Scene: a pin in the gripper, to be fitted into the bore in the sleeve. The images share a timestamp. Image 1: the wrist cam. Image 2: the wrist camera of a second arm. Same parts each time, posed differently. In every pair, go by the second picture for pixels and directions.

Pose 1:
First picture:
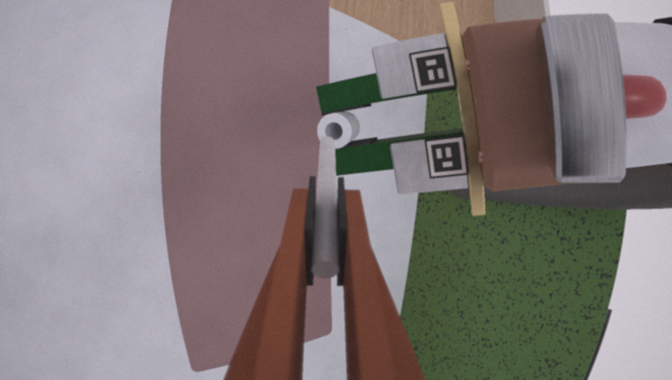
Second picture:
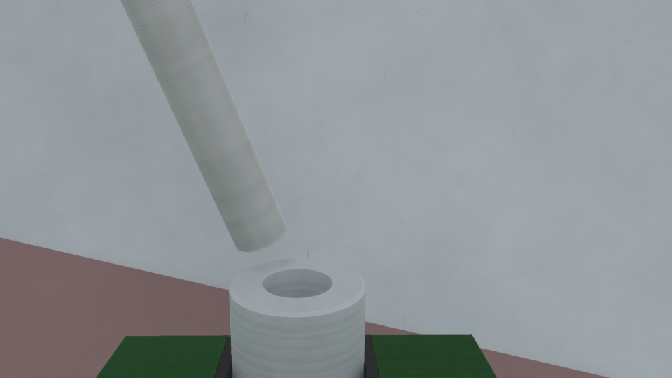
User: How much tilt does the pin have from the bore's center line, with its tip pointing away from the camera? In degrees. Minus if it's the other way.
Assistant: 10
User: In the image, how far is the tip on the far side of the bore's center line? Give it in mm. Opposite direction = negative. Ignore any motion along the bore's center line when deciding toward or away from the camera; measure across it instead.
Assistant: 2.6
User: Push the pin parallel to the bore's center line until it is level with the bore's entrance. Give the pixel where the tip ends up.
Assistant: (262, 274)

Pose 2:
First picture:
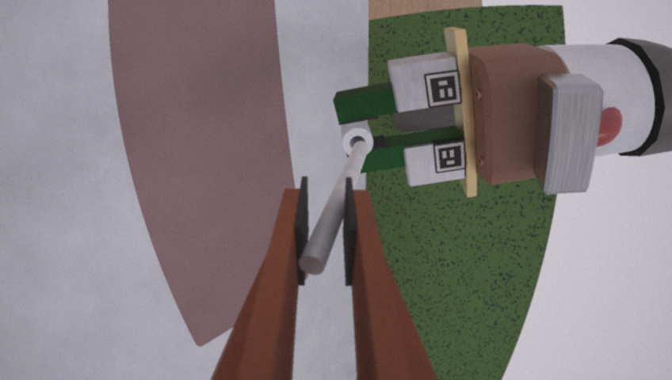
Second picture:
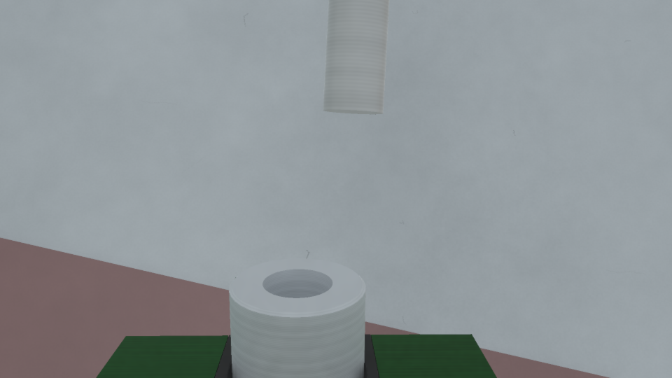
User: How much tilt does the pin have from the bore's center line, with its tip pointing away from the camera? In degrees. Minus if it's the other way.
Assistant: -14
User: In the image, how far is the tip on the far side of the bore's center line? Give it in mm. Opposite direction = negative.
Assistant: -1.0
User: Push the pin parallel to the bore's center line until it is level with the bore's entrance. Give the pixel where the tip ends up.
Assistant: (350, 286)
